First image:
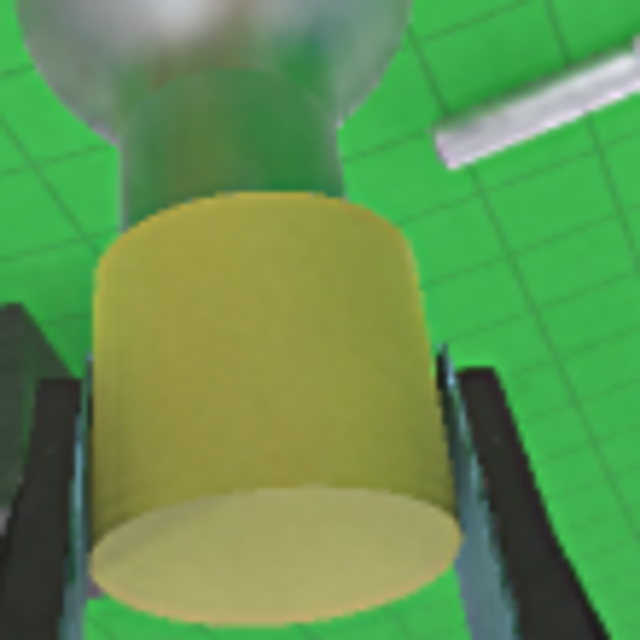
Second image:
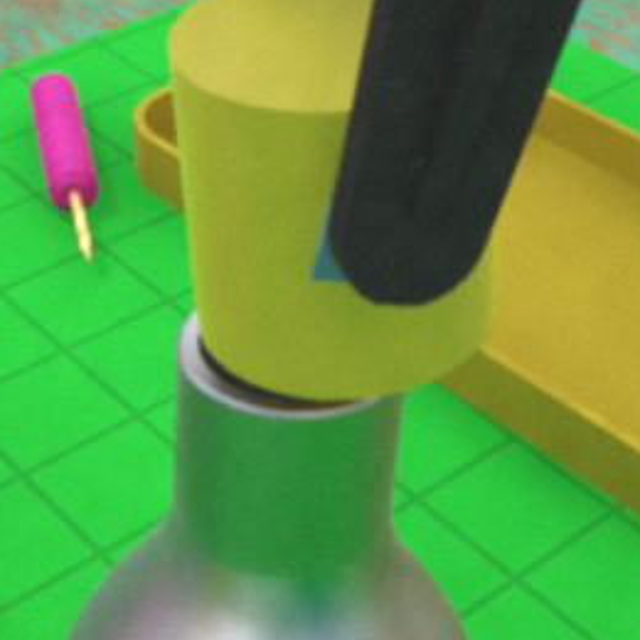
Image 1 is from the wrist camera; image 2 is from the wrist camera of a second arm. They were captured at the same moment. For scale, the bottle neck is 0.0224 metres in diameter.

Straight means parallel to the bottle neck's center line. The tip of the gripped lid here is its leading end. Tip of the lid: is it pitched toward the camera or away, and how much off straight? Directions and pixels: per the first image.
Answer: Toward, 7°

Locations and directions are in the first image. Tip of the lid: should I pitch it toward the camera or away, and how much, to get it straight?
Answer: Away, 7°

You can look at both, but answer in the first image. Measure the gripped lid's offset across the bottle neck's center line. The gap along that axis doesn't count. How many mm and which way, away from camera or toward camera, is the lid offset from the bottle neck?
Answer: 4.6 mm toward the camera.

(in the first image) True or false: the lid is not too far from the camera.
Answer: True

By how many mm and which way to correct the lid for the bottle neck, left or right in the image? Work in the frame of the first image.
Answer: 1.4 mm left
